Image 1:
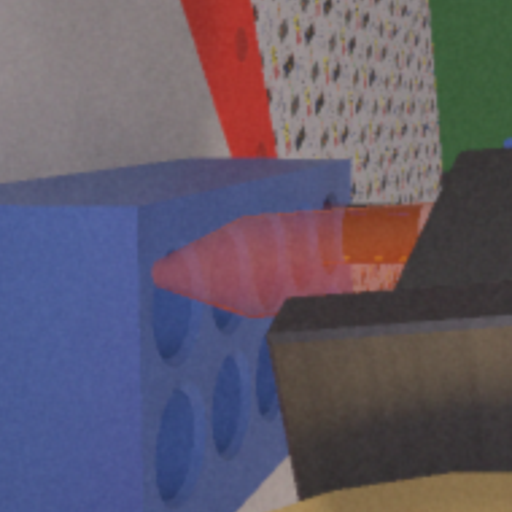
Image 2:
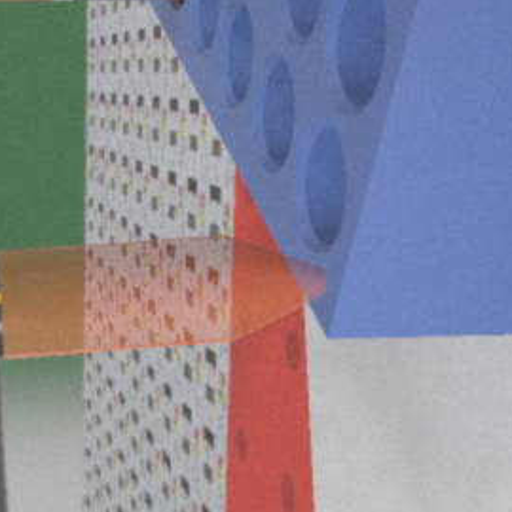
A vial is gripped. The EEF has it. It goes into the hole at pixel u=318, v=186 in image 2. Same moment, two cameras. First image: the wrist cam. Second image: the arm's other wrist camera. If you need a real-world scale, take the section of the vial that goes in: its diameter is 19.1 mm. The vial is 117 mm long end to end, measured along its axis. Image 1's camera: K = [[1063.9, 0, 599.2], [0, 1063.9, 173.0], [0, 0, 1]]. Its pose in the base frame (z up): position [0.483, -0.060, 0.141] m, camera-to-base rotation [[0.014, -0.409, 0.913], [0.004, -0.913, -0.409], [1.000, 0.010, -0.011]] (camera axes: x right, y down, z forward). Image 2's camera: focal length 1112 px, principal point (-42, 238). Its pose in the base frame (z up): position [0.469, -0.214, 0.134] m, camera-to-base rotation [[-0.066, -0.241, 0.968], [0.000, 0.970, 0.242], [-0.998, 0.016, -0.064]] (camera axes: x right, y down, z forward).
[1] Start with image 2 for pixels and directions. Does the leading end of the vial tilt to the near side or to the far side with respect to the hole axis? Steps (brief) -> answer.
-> If it were straight, the vial would be seen about 68° from end-on
It's seen about 72° from end-on
Its rear end leans 72 - 68 = 4° to the far side, so its leading end points to the near side
Final answer: near side

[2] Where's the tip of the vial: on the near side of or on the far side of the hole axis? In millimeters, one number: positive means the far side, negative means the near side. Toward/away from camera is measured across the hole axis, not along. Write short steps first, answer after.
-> Image 2: leading end at (322, 280), hole at (318, 186)
Image 1: leading end at (157, 273), hole at (179, 304)
Let g be the gap along the axis, d the offset away from image 2's camera, and s the offset downward in image 2
s ≈ 17.2 mm
In image 2 it looks -0.7 mm out along the axis: 0.93 g + 0.37 d - 0.02 s = -0.7
In image 1 it looks -5.6 mm across the axis (down is positive): -0.71 d - 0.7 s = -5.6
Solving: g = 3.2 mm, d = -9.1 mm
Final answer: -9.1

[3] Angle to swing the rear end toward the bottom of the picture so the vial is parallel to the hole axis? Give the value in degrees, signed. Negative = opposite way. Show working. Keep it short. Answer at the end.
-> Leading end at (322, 280)
50 mm back along its center line: (43, 301)
If it were straight, that would be at (44, 285)
The difference has a component of 16.8 px toward the bottom of the picture
At about 5.65 px/mm, that's 16.8 / 5.65 = 3.0 mm
Its rear end leans asin(3.0 / 50) = 3° that way, so its leading end points toward the top of the picture
Final answer: -3
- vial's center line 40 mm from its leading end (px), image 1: (371, 257)
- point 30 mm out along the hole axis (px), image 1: (326, 305)
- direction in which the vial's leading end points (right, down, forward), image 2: [1.00, -0.08, 0.00]
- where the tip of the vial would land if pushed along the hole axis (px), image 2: (339, 280)
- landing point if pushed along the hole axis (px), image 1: (140, 273)
